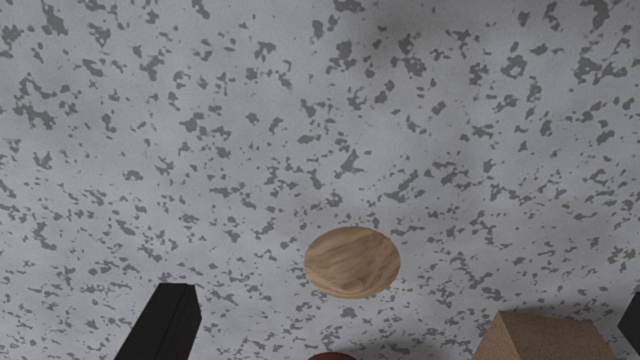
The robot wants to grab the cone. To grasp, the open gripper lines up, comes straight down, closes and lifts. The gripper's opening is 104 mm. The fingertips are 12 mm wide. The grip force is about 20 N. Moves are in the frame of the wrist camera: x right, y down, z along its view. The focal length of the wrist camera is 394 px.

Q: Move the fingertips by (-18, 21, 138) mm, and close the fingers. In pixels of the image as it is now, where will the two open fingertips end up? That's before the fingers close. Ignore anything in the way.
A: (239, 266) and (414, 268)

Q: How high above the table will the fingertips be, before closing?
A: 9 mm

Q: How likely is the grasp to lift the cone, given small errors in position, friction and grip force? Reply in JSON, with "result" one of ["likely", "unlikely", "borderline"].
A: {"result": "unlikely"}
